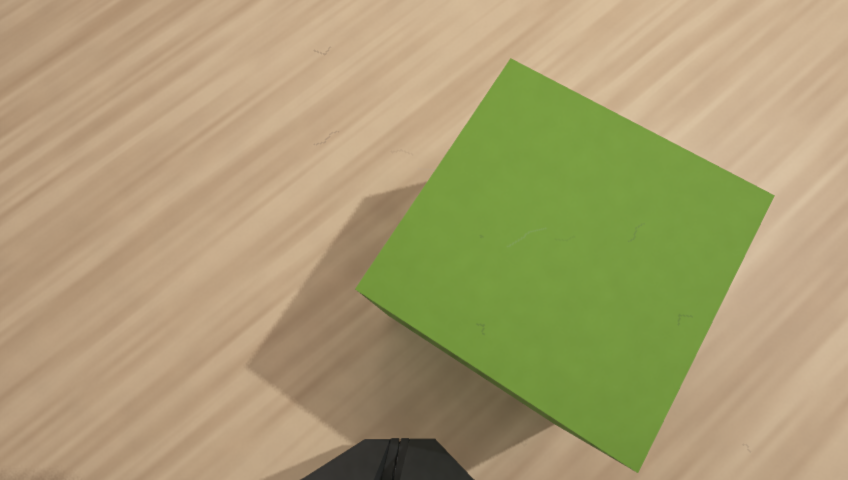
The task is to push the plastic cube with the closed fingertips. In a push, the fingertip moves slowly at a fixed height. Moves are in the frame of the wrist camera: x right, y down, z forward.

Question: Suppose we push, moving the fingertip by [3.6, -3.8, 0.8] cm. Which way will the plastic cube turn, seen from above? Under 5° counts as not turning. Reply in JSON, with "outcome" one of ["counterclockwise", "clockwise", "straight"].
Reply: {"outcome": "counterclockwise"}
